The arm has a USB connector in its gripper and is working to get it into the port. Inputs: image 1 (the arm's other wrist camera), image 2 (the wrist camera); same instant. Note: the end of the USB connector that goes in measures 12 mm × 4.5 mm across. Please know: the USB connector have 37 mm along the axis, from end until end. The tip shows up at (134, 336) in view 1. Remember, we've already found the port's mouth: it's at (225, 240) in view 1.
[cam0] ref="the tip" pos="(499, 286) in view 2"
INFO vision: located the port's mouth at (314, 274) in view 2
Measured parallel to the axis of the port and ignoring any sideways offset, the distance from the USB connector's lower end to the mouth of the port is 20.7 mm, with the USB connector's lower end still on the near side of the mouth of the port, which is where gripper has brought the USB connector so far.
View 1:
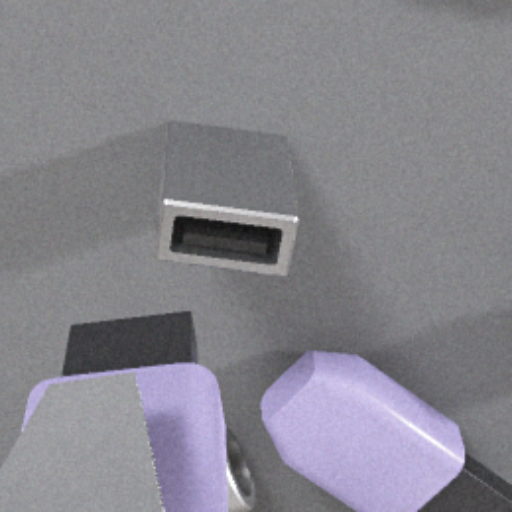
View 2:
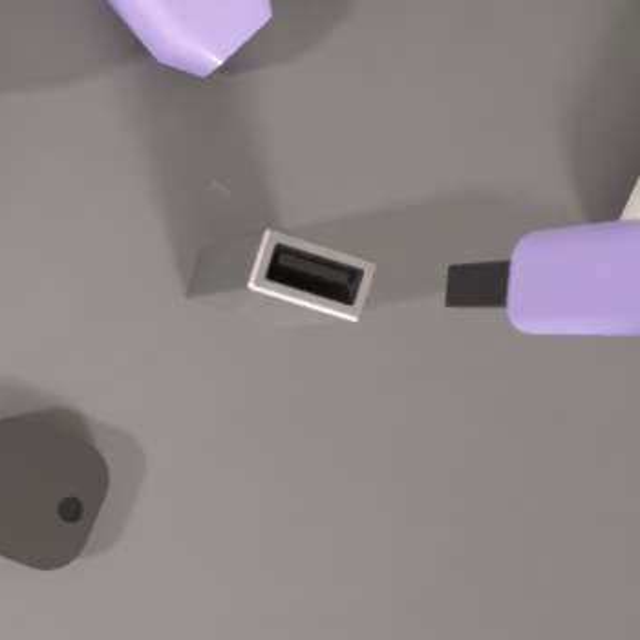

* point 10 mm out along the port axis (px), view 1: (227, 290)
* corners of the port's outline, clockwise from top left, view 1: (174, 214), (283, 228), (276, 265), (169, 251)
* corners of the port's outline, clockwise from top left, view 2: (275, 241), (365, 270), (353, 307), (263, 279)
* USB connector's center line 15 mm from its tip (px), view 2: (619, 281)
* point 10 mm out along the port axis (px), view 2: (360, 266)
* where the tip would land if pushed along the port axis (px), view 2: (380, 299)
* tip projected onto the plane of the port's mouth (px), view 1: (144, 226)
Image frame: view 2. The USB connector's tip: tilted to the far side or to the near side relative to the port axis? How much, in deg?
far side, 1 degree
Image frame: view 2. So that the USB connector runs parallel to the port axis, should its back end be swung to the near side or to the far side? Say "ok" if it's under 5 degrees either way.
ok
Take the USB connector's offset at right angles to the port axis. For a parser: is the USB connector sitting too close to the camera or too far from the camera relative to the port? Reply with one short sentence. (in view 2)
It is too far from the camera.
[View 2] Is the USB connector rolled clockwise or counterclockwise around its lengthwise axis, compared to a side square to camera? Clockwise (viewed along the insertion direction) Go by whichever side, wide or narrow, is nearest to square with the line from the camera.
clockwise
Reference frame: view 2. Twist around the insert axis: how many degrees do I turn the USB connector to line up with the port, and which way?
16°, clockwise
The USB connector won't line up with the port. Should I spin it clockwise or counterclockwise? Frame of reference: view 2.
Spin it 16° clockwise.
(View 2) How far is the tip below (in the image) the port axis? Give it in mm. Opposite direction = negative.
4
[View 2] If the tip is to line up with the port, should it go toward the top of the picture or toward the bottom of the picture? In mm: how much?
up, 4 mm
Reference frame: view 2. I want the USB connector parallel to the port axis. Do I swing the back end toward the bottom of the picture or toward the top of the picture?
up
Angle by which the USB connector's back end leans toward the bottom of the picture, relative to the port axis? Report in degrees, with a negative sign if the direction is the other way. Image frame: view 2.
3
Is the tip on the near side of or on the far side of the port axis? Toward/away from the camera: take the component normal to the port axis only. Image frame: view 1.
near side
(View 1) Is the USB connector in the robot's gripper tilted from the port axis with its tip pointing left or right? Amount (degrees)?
0 degrees
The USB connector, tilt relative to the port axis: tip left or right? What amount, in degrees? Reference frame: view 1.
0 degrees
